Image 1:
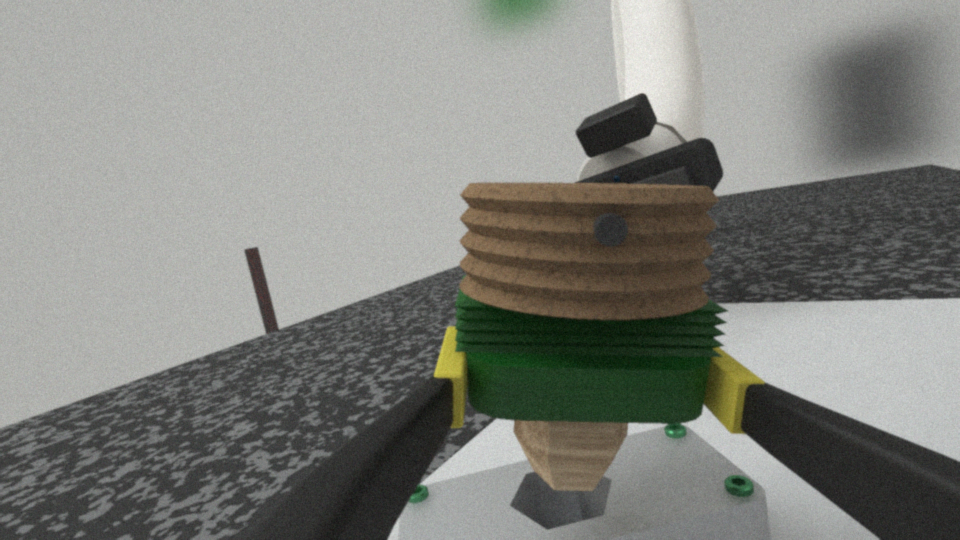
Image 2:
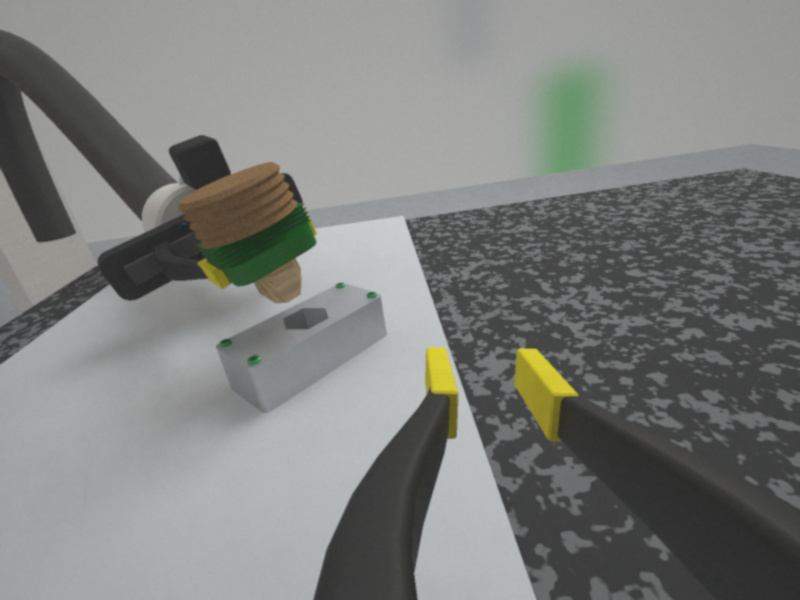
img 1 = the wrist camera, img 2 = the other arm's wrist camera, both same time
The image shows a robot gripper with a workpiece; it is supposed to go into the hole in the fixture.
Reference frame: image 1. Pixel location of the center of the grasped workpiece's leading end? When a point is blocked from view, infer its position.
[568, 470]
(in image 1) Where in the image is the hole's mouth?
[561, 492]
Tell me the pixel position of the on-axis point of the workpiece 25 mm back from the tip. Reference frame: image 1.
[573, 382]
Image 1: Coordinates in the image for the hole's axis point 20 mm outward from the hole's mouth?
[549, 429]
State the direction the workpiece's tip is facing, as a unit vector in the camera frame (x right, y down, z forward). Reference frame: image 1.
[-0.01, 0.98, 0.20]
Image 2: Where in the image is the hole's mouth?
[305, 318]
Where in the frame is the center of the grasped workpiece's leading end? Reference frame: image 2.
[288, 295]
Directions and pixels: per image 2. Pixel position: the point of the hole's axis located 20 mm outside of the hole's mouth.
[298, 289]
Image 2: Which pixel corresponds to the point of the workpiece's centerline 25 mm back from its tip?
[270, 260]
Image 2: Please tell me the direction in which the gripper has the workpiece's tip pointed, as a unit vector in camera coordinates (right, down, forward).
[0.31, 0.82, 0.48]
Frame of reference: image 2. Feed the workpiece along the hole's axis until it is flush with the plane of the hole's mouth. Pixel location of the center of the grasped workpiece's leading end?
[293, 314]
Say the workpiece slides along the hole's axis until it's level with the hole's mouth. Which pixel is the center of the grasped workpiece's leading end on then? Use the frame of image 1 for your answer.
[576, 516]
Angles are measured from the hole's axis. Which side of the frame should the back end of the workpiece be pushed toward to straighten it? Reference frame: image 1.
Left
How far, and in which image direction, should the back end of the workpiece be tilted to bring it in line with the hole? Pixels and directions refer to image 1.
12° to the left
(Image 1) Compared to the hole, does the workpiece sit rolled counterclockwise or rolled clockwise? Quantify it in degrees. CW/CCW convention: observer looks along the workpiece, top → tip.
8° clockwise
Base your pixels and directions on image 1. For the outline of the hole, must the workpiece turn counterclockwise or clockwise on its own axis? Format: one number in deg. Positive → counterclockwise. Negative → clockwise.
8
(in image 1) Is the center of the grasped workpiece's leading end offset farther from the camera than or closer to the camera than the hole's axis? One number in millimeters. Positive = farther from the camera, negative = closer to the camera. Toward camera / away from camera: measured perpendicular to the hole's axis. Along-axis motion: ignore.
-11
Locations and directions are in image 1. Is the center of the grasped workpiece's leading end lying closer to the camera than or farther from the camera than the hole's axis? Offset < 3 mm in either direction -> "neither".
closer
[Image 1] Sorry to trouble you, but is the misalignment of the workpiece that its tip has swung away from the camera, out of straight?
Yes
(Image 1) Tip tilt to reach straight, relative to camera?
3° toward the camera.
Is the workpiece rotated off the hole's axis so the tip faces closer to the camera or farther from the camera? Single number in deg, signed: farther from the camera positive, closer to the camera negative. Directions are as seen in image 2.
1
